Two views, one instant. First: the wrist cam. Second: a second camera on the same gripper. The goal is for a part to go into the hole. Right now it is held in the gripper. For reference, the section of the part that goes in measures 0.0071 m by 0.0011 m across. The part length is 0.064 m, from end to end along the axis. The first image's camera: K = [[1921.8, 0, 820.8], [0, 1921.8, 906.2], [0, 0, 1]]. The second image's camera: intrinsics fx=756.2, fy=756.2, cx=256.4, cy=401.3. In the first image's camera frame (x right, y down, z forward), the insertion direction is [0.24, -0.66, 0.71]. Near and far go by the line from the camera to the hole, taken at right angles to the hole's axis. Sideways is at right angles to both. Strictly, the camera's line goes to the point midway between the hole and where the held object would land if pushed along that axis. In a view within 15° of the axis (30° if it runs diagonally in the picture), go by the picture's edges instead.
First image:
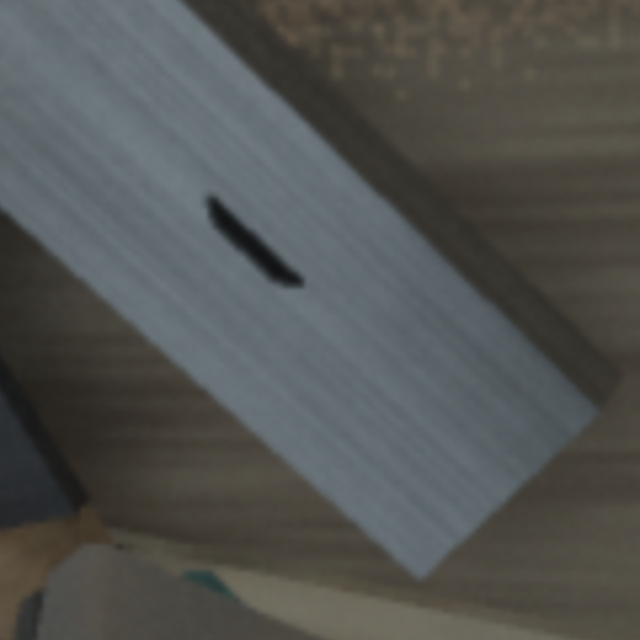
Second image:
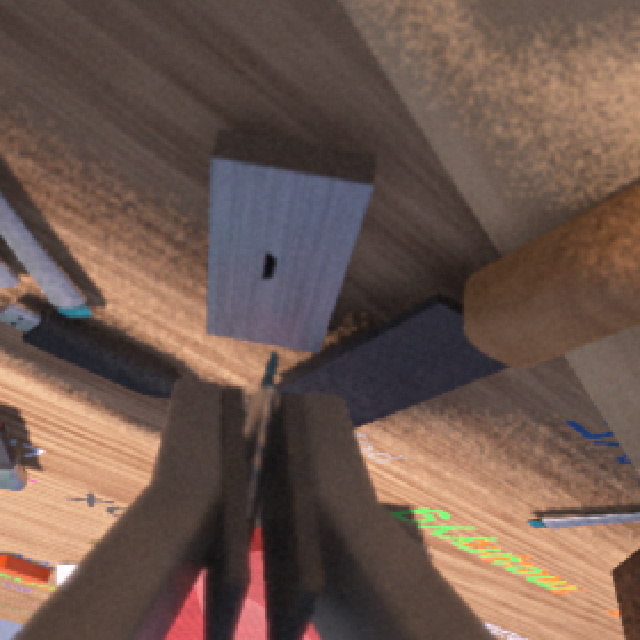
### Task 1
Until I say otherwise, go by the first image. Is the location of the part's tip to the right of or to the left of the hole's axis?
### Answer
Right

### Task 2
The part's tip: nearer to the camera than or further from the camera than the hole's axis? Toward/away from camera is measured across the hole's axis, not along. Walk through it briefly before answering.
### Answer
The first image: tip at [238, 604], hole at [251, 246]
The second image: tip at [272, 359], hole at [269, 267]
Let g be the gap along the axis, d the offset away from the first image's camera, and s the offset to the right in the first image
s ≈ 13.7 mm
In the first image it looks 15.3 mm out along the axis: 0.61 g + 0.79 d - 0.06 s = 15.3
In the second image it looks 11.6 mm out along the axis: 0.83 g - 0.56 s = 11.6
Solving: g = 23.2 mm, d = 2.5 mm
Answer: Further
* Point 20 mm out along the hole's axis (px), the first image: [98, 391]
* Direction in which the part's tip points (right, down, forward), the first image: [0.26, -0.63, 0.73]
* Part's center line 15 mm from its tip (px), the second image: [253, 467]
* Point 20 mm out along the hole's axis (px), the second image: [249, 378]
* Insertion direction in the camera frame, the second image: [0.16, -0.90, 0.41]
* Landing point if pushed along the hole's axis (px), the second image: [296, 217]
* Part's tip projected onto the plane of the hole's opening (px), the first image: [390, 418]

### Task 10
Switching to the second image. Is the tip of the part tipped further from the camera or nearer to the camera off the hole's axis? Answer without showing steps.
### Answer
Nearer
